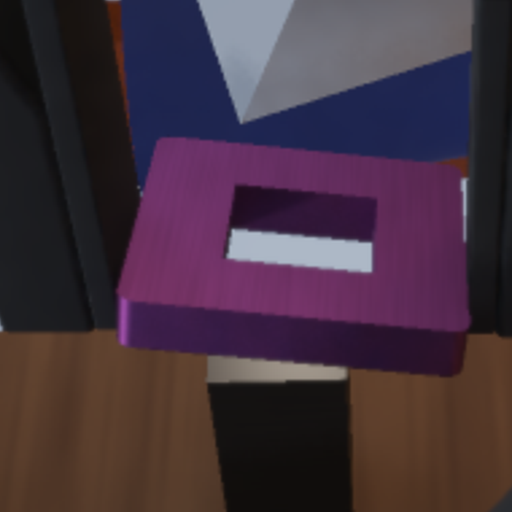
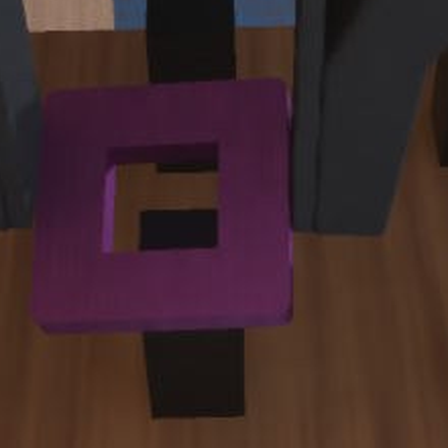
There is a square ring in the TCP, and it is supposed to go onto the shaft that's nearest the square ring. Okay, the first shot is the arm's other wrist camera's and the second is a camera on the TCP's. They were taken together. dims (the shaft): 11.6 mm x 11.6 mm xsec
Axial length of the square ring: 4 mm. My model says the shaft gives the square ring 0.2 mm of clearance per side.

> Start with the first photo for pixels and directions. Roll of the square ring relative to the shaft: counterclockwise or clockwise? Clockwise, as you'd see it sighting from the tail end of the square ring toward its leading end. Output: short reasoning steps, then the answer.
Across its leading end, its midline runs from (137, 257) to (458, 288)
Matched to the shaft, that would run from (136, 261) to (458, 284)
So it's rolled about 3° clockwise
Answer: Clockwise
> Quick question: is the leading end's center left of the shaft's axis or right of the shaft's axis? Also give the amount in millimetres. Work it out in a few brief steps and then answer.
Leading end at (298, 273), shaft at (277, 327)
Gap along the axis ≈ 6.6 mm
Pushed straight on, it lands at (302, 324)
Its miss has a component of 25.3 px right
Scale that way ≈ 11.75 px/mm
Offset = 25.3 / 11.75 = 2.2 mm
Answer: Right, 2.2 mm
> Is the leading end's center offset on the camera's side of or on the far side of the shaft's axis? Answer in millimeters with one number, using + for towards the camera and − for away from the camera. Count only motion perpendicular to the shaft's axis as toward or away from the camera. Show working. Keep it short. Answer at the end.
The first photo: leading end at (298, 273), shaft at (277, 327)
The second photo: leading end at (168, 212), shaft at (190, 248)
Let g be the gap along the axis, d the offset away from the first photo's camera, and s the offset to the right in the first photo
s ≈ 2.2 mm
In the first photo it looks 4.3 mm out along the axis: 0.64 g + 0.77 d - 0.01 s = 4.3
In the second photo it looks 4.0 mm out along the axis: 0.62 g - 0.78 d - 0.03 s = 4.0
Solving: g = 6.7 mm, d = 0.1 mm
Answer: -0.1
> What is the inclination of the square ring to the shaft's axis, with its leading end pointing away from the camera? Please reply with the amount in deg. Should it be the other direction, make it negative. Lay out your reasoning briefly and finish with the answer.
If it were straight, the square ring would be seen about 41° from end-on
It's seen about 58° from end-on
Its tail end leans 58 - 41 = 17° away from the camera, so its leading end points towards the camera
Answer: -17
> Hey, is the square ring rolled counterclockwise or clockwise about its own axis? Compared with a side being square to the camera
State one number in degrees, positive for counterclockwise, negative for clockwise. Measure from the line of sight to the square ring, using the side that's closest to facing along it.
0
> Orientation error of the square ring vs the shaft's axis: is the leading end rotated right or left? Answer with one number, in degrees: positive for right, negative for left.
-8
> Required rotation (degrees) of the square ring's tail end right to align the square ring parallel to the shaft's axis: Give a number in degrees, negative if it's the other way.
-8
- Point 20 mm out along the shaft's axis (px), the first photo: (261, 160)
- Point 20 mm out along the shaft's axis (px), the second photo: (183, 123)
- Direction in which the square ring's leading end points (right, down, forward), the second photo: [0.12, 0.38, 0.92]
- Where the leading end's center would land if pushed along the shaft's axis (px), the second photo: (171, 251)
